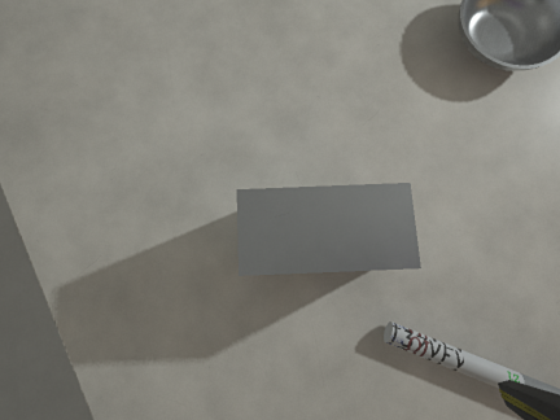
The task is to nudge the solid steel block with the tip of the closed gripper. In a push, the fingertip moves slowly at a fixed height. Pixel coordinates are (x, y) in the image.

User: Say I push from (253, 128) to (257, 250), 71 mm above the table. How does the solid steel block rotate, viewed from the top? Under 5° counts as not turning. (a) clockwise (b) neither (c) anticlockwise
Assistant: c

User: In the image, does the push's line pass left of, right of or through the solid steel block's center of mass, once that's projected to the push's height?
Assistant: Left of it

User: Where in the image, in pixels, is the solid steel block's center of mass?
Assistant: (317, 233)

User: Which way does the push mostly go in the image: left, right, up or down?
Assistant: down
